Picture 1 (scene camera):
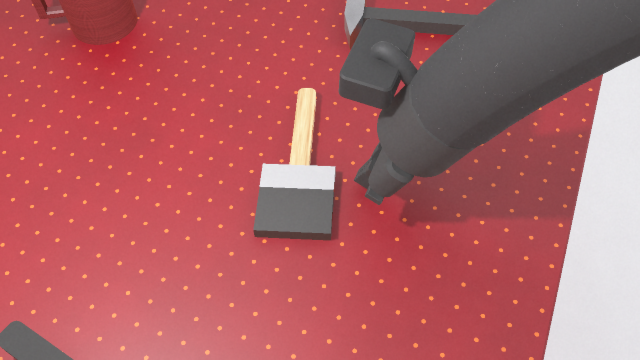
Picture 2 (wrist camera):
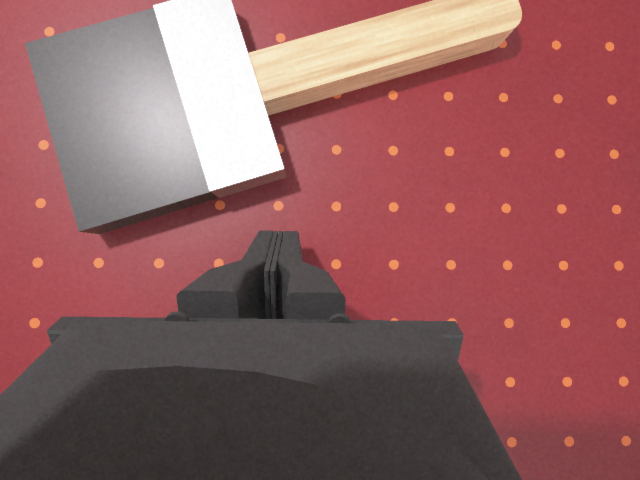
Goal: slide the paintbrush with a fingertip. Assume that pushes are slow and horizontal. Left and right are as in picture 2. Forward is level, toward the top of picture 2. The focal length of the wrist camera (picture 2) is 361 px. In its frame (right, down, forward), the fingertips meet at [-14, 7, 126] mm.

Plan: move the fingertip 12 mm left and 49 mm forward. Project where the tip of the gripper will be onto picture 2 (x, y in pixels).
[246, 120]

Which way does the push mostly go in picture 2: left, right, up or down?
up

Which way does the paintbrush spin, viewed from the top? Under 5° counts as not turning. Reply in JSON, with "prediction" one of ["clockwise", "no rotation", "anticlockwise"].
{"prediction": "no rotation"}

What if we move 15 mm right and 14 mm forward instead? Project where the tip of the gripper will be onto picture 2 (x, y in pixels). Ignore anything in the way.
[323, 221]

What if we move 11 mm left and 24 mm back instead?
[245, 329]
